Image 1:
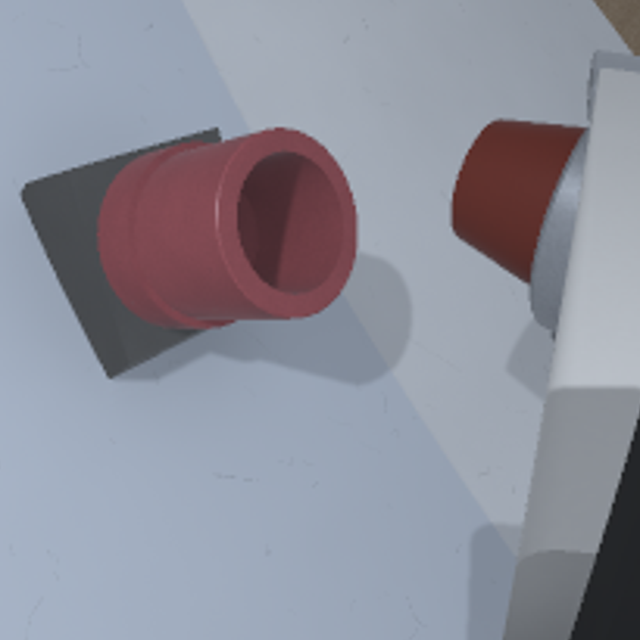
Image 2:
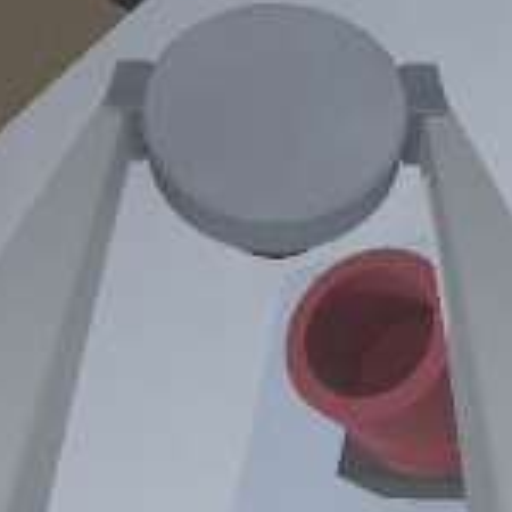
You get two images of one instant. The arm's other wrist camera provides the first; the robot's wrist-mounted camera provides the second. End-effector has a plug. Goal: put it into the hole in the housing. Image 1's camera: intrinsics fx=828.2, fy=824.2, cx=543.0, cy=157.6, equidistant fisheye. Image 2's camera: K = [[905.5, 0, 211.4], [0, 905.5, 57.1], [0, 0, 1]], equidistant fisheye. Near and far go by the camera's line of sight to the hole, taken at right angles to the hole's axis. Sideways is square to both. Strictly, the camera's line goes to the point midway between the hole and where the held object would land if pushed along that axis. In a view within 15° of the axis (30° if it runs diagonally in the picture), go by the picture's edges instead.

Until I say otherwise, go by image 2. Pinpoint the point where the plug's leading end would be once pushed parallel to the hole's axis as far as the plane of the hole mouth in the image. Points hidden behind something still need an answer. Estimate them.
(369, 294)

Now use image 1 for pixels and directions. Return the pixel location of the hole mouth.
(293, 222)

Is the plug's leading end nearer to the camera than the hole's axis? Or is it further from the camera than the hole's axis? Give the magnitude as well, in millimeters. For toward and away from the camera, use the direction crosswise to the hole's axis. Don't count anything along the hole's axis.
Further, 8.7 mm

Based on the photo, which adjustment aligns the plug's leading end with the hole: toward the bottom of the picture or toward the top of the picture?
Down

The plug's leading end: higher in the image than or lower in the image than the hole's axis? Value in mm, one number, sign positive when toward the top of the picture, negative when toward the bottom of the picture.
+2.8

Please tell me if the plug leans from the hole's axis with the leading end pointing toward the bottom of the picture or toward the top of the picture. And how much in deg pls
Up, 26.6°

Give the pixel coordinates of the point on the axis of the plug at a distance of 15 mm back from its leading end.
(554, 205)

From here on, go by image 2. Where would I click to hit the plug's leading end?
(275, 201)

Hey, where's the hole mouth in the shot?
(367, 331)

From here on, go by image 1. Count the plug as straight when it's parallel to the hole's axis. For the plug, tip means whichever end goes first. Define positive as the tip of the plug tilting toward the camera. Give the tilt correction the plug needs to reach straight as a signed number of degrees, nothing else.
-9.8

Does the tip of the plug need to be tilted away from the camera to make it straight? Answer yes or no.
yes

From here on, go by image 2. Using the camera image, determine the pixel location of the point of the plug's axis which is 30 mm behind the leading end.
(274, 108)

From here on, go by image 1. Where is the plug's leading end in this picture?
(483, 179)

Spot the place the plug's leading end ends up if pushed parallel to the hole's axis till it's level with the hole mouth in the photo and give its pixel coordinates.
(319, 205)

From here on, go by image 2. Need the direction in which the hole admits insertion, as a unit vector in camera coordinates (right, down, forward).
[0.52, 0.58, 0.62]

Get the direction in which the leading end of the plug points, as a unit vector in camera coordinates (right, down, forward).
[0.06, 0.63, 0.77]

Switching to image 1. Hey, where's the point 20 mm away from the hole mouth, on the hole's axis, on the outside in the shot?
(359, 213)
